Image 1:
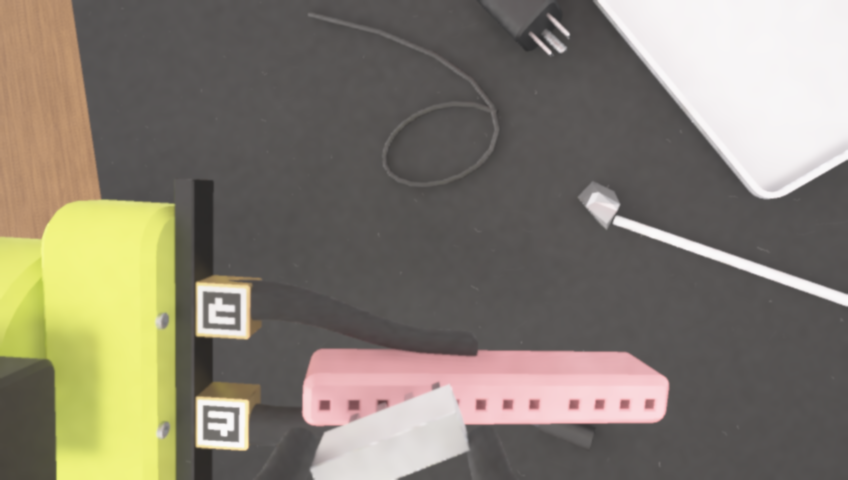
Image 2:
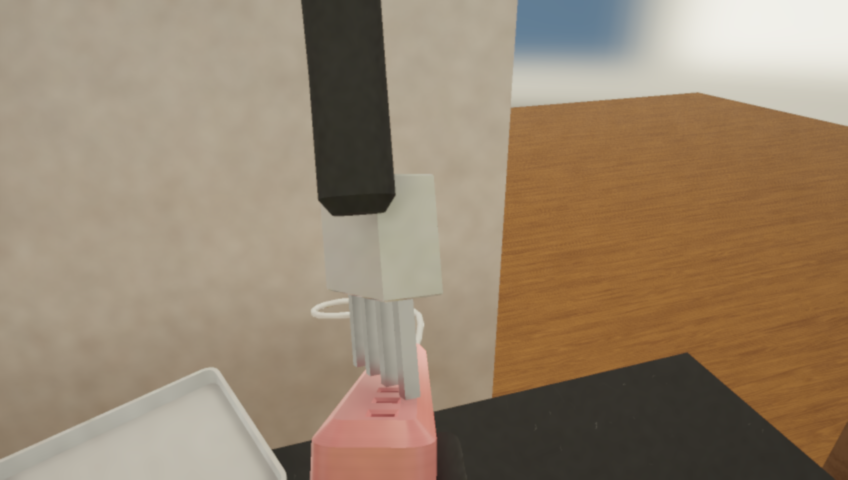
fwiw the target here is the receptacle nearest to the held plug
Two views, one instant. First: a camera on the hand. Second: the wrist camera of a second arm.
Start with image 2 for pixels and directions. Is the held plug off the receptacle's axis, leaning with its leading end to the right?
yes
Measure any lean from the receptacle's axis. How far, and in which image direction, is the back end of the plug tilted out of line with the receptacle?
5.4° to the left
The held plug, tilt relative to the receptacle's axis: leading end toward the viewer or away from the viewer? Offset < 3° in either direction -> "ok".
away
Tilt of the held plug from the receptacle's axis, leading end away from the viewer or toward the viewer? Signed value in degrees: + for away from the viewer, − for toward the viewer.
6.1
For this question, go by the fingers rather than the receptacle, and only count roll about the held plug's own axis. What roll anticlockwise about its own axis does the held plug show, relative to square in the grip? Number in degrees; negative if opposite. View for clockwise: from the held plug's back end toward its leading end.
21.2
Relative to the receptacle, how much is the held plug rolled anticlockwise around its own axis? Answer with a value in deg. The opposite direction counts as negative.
24.0
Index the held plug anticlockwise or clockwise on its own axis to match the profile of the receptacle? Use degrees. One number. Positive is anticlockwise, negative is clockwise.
-24.0
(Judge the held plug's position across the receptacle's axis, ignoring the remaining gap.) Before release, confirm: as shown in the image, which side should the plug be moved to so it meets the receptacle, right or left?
Right
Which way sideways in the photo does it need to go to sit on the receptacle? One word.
right
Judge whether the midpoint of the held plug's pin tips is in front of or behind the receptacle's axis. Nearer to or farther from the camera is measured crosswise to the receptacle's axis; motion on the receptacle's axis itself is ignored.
behind
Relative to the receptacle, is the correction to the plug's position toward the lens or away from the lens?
Toward the lens
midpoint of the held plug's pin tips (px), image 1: (396, 402)
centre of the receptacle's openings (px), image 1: (368, 405)
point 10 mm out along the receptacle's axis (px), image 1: (368, 424)
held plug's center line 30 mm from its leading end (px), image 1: (390, 454)
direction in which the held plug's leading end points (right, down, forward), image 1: [-0.02, -0.03, 1.00]
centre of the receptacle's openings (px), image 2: (388, 394)
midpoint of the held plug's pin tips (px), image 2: (382, 378)
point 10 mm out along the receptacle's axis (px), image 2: (389, 328)
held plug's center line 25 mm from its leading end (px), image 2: (371, 232)
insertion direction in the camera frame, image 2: [-0.01, 0.99, -0.13]
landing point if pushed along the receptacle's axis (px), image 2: (382, 385)
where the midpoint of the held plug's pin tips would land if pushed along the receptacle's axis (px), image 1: (396, 400)
